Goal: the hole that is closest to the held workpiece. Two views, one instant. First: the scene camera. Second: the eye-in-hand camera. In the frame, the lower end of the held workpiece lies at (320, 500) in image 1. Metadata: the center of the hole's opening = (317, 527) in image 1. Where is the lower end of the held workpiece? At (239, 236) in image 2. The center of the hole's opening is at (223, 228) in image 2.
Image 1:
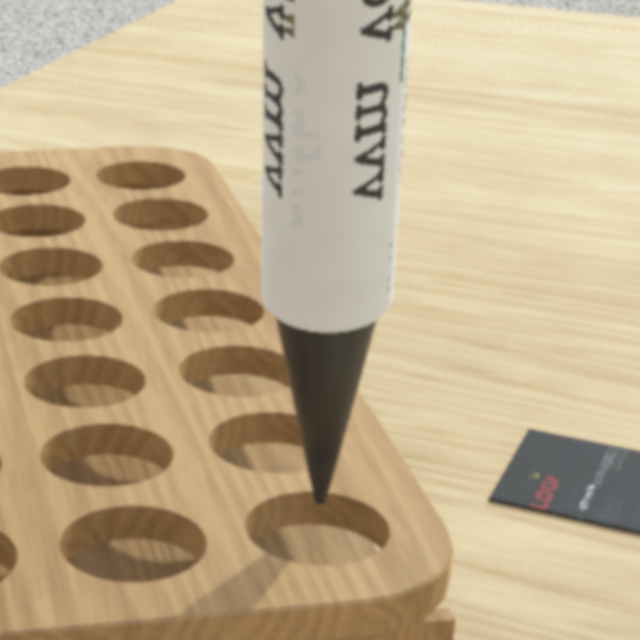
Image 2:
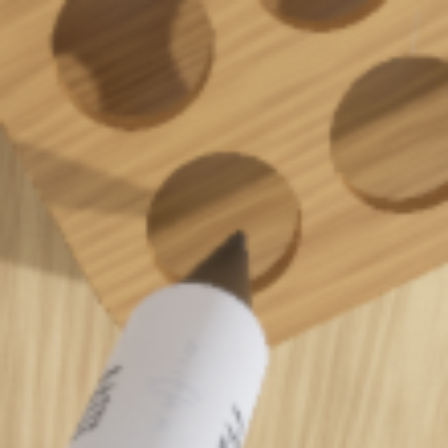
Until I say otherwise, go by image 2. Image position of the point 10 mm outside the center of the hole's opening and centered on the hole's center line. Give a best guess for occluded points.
(229, 255)

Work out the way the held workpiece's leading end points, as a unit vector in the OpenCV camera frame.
[0.22, -0.51, 0.83]

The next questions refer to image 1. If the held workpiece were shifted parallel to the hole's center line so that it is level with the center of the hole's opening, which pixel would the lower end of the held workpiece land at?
(319, 520)

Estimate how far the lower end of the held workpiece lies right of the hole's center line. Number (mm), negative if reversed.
0.2

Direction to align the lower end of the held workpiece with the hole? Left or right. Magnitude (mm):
Left, 0.2 mm

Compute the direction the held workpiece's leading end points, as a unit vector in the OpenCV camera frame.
[0.03, 0.77, 0.63]

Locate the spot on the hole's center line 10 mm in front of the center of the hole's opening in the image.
(320, 467)

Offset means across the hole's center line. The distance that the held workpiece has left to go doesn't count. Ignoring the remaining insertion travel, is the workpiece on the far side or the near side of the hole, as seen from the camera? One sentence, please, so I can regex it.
It is on the far side.

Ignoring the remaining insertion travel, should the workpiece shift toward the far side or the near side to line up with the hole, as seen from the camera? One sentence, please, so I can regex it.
It should shift toward the near side.

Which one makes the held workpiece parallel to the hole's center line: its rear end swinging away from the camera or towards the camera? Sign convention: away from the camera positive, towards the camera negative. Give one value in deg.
13

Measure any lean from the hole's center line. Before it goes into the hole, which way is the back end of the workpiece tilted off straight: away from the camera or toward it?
The back end is tilted 13° toward the camera.

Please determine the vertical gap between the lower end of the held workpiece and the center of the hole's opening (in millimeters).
3.5 mm

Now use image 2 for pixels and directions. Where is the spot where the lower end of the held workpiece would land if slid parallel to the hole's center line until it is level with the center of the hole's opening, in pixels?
(237, 227)

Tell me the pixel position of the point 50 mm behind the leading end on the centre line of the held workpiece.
(174, 400)

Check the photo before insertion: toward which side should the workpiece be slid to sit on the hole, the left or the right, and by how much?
The left, 1.8 mm

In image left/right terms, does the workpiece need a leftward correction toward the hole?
Yes
